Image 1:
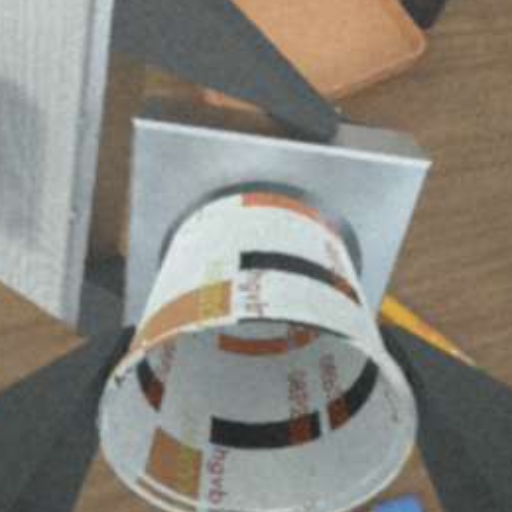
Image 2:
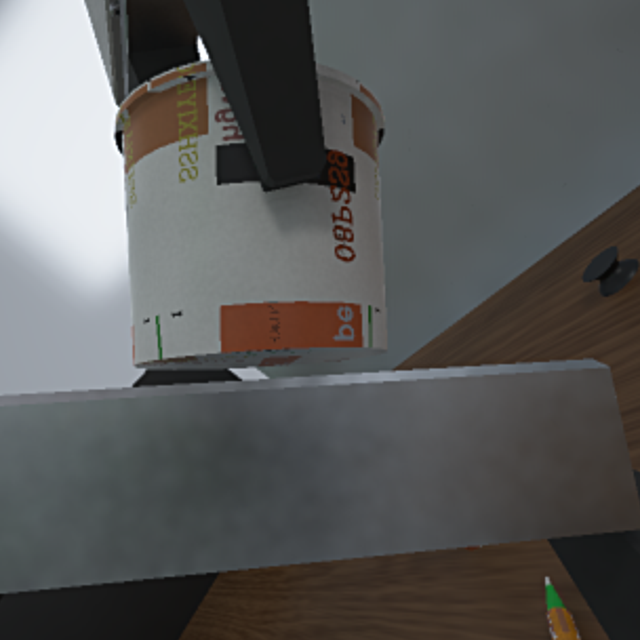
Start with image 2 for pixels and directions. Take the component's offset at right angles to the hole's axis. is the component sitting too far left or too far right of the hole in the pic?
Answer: too far left

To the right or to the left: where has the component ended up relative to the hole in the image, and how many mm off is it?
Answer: To the left, 3.1 mm

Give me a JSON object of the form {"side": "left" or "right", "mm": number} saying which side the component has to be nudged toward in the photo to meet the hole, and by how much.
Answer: {"side": "right", "mm": 3.1}

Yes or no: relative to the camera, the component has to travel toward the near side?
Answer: No
